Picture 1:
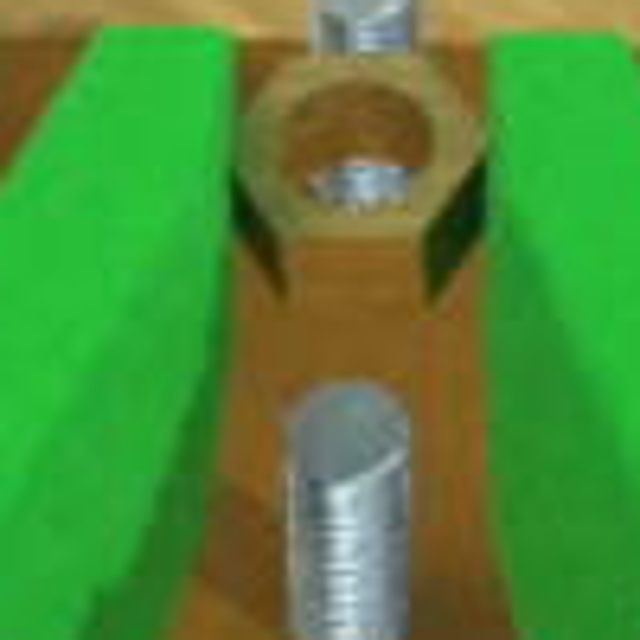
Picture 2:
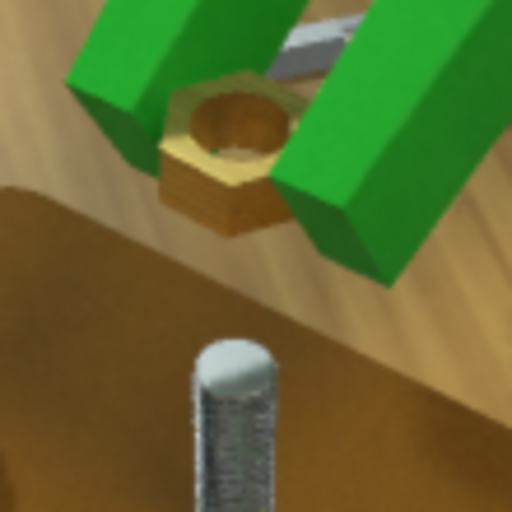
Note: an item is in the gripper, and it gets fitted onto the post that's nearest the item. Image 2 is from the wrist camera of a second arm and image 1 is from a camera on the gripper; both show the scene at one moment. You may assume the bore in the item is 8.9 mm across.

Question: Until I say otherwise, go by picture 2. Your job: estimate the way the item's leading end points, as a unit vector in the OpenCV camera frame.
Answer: [0.05, 0.68, 0.73]

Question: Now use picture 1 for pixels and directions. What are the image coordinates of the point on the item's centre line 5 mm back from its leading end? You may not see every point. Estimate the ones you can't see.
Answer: [355, 164]

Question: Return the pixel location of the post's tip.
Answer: [346, 428]

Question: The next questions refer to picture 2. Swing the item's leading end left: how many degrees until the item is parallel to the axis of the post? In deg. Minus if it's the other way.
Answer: -3.3

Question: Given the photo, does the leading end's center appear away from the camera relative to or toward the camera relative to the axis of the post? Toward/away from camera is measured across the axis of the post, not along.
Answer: Away

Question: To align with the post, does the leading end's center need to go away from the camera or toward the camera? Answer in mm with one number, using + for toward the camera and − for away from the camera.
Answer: 1.9

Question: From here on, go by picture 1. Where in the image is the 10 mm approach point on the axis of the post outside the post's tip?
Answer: [345, 330]

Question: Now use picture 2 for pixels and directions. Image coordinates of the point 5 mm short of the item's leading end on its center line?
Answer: [238, 141]

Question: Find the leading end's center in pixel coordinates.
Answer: [235, 182]

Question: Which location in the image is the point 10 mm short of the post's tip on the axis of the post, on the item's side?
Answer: [235, 292]

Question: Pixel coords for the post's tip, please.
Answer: [235, 367]

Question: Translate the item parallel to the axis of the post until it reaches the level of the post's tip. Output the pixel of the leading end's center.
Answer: [235, 352]

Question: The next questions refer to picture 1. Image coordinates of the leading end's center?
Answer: [362, 222]

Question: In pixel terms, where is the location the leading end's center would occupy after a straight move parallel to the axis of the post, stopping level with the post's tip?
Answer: [362, 450]
